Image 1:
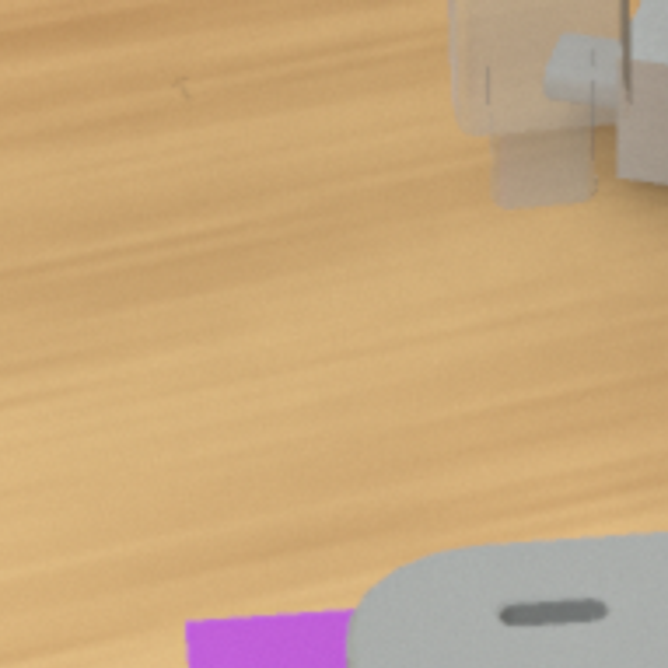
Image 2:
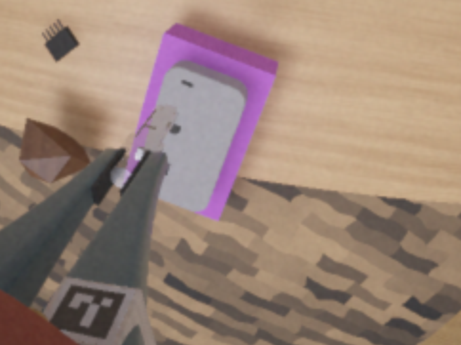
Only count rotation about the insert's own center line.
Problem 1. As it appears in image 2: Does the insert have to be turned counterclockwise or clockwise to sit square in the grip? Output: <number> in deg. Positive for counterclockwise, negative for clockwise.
18.1
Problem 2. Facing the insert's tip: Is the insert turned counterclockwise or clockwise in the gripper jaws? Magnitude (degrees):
Counterclockwise, 18.1°
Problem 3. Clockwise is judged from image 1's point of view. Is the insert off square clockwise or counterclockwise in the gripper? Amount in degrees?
Clockwise, 18.1°
